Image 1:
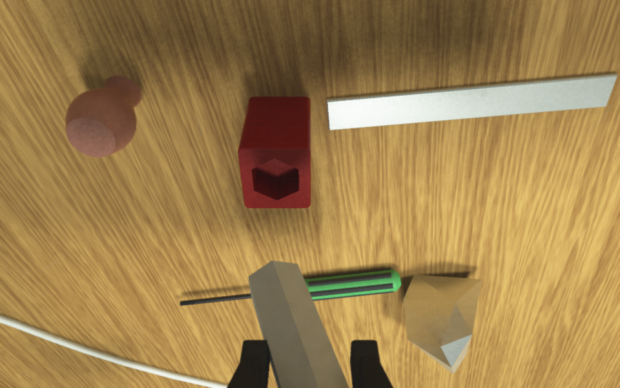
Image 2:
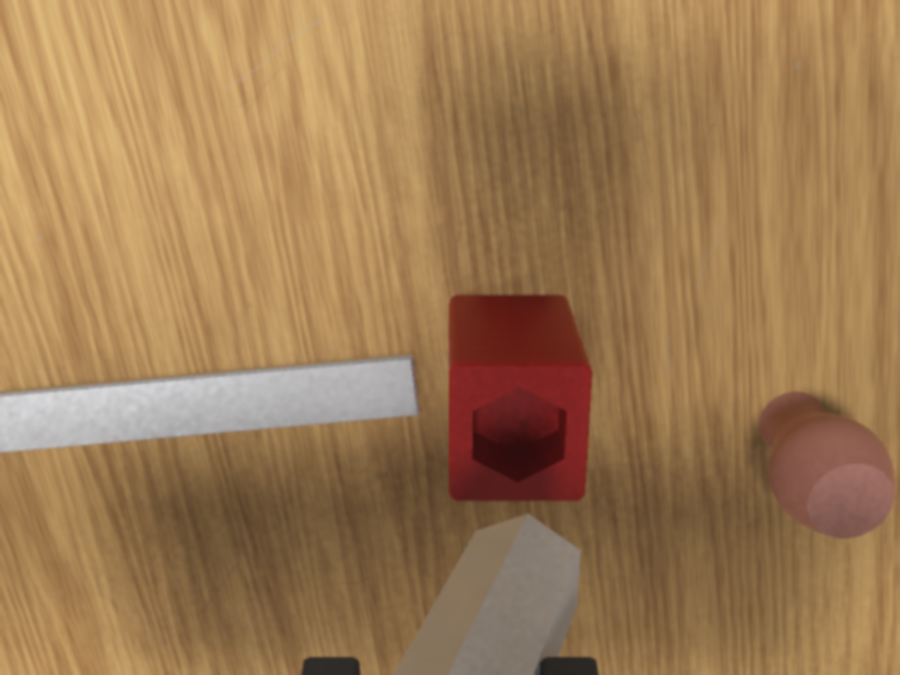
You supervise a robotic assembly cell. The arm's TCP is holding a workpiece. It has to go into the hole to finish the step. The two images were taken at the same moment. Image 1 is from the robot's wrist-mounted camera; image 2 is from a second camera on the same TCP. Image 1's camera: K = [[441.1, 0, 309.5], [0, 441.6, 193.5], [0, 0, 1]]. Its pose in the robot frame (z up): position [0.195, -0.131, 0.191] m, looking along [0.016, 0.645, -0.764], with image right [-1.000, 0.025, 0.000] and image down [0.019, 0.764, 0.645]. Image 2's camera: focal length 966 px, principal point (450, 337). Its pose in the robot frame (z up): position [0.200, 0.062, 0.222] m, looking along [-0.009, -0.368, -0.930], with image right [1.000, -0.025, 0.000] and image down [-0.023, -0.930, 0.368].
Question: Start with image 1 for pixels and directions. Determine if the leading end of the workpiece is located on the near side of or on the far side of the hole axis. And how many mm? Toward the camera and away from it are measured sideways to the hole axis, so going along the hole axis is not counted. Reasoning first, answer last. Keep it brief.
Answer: Image 1: tip at (273, 276), hole at (275, 180)
Image 2: tip at (528, 562), hole at (519, 435)
Let g be the gap along the axis, d the offset away from image 1's camera, and s the offset to the right in image 1
s ≈ 2.0 mm
In image 1 it looks 30.2 mm out along the axis: 0.62 g + 0.78 d - 0.01 s = 30.2
In image 2 it looks 18.7 mm out along the axis: 0.46 g - 0.85 d - 0.23 s = 18.7
Solving: g = 45.9 mm, d = 2.3 mm
=> 2.3 mm to the far side

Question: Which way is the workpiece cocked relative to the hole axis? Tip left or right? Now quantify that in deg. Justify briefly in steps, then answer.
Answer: Tip at (273, 276)
30 mm back along its center line: (302, 361)
If it were straight, that would be at (265, 366)
The difference has a component of 36.5 px right
At about 3.78 px/mm, that's 36.5 / 3.78 = 9.7 mm
Its back end leans asin(9.7 / 30) = 19° that way, so its tip points left
=> 19° left

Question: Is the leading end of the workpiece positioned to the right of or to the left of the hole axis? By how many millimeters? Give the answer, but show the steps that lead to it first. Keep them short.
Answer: Tip at (273, 276), hole at (275, 180)
Gap along the axis ≈ 45.6 mm
Pushed straight in, it lands at (280, 185)
Its miss has a component of 5.1 px right
Scale that way ≈ 2.56 px/mm
Offset = 5.1 / 2.56 = 2.0 mm
=> 2.0 mm right
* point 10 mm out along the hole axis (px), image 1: (274, 197)
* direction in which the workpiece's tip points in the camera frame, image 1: [-0.32, -0.61, 0.72]
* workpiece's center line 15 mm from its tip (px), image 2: (500, 623)
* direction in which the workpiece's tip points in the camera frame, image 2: [0.32, -0.34, 0.88]
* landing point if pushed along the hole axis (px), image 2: (510, 423)
